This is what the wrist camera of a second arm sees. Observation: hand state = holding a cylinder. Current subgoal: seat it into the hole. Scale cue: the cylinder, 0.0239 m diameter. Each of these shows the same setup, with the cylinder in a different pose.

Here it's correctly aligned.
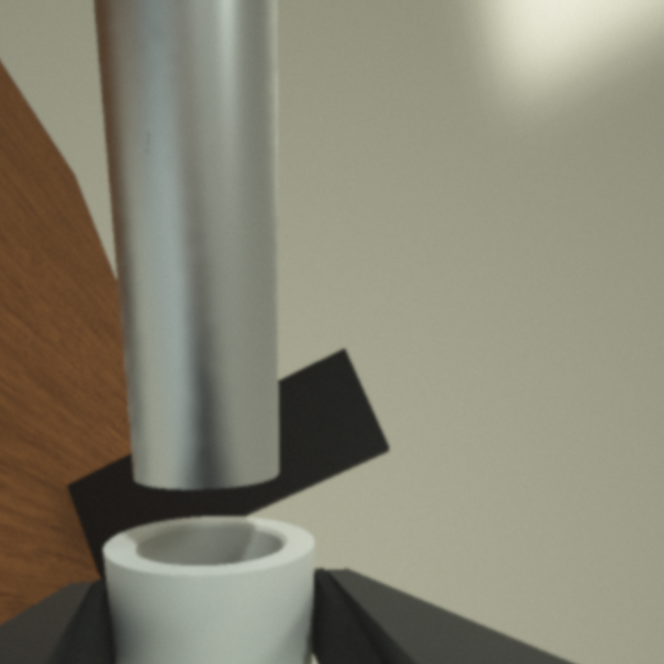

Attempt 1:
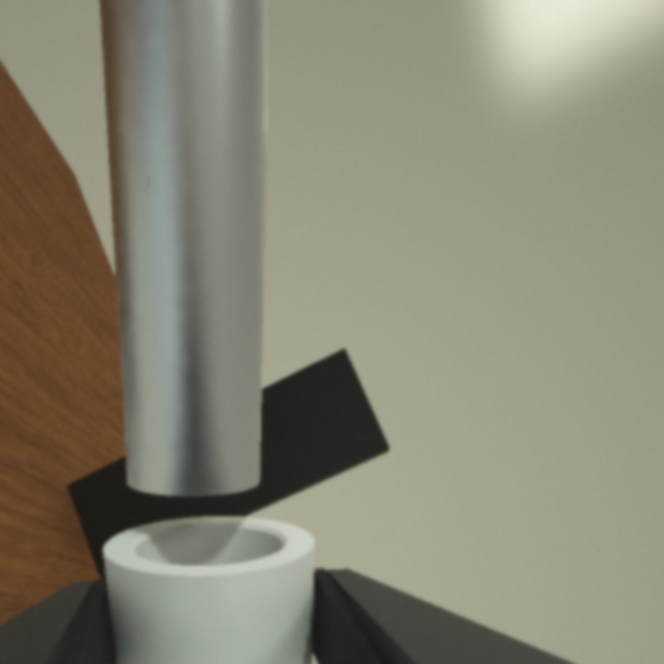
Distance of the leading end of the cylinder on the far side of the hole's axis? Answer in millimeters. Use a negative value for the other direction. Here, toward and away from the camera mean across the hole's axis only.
+9.9
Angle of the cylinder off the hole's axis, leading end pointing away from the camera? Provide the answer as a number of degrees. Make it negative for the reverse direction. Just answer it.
+1.3
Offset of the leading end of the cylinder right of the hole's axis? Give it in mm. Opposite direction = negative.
-2.2
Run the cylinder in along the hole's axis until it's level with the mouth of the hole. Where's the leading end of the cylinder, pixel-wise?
(196, 527)

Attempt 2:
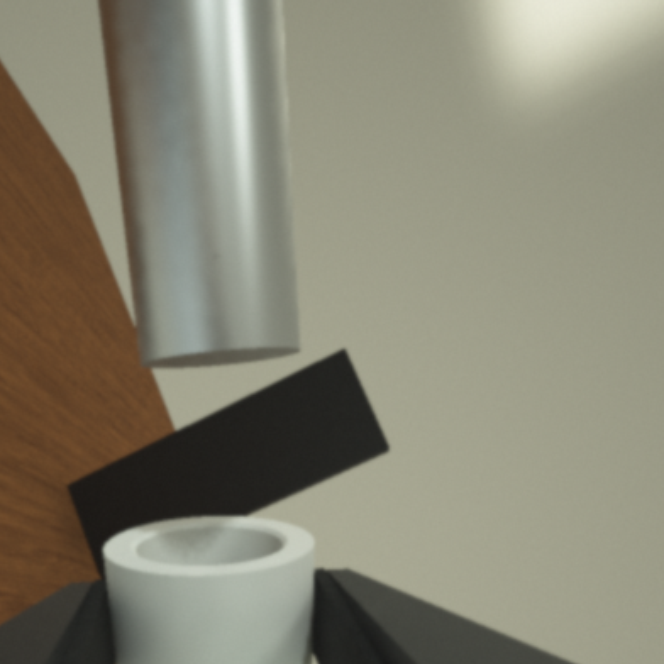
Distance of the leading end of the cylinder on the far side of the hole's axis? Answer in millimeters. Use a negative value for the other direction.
-4.8
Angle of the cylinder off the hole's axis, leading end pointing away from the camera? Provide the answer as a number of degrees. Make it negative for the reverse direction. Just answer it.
-5.9
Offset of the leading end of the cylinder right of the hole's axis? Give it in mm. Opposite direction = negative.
+2.9
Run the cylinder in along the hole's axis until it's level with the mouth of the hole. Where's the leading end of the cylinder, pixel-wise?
(226, 549)

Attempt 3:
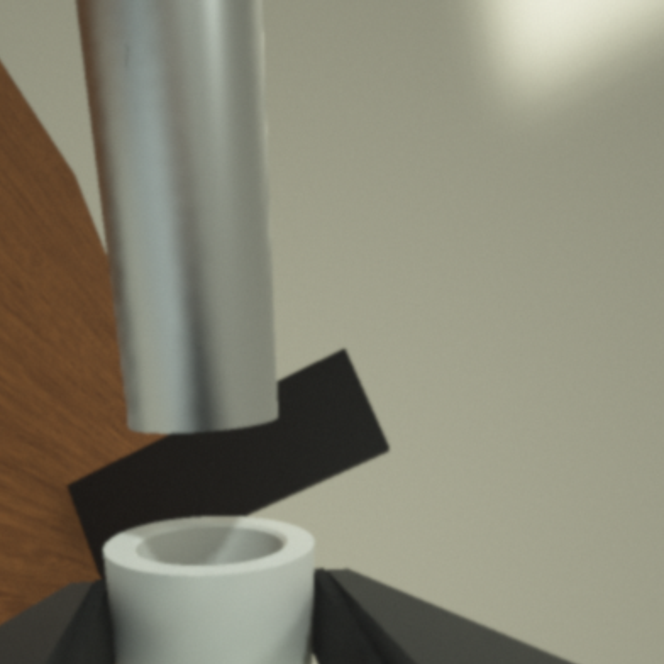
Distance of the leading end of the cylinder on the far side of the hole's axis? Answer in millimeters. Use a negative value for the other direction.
-0.6
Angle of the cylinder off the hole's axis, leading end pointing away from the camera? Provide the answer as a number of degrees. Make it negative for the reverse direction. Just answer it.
+1.2
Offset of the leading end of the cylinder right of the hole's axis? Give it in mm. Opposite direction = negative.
-0.1
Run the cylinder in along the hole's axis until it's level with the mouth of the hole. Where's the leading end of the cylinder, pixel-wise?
(208, 542)
